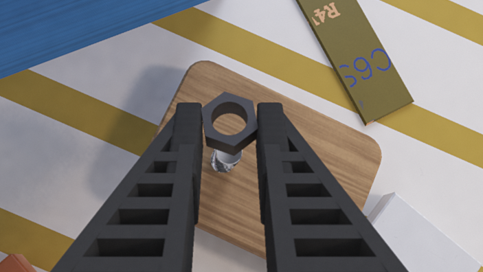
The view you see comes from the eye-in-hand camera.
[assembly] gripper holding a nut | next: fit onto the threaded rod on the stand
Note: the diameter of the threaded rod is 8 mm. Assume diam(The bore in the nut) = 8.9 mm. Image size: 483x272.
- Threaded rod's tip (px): (229, 151)
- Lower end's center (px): (229, 129)
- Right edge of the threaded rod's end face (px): (242, 151)
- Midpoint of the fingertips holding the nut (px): (229, 125)
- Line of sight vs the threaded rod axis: 13 degrees
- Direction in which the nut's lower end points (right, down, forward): [0.00, 0.40, 0.92]
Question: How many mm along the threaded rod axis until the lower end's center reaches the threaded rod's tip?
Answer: Hard to tell from nearly end-on: roughly 8 to 26 mm. A side view would settle it.
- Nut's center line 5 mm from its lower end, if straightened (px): (231, 124)
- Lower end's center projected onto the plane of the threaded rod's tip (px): (221, 143)
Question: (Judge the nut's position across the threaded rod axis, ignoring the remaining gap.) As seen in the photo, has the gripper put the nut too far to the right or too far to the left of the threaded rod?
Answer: It has put it too far to the left.
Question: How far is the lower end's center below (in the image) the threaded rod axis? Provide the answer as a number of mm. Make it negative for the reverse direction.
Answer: -2
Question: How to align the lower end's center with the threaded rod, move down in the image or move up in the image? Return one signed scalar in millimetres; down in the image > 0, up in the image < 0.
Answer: +2
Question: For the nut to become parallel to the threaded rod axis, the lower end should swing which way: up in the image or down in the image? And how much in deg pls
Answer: 11 degrees up
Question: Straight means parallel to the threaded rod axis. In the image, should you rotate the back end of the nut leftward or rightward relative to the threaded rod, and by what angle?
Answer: Rightward, 7°
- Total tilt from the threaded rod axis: 13 degrees
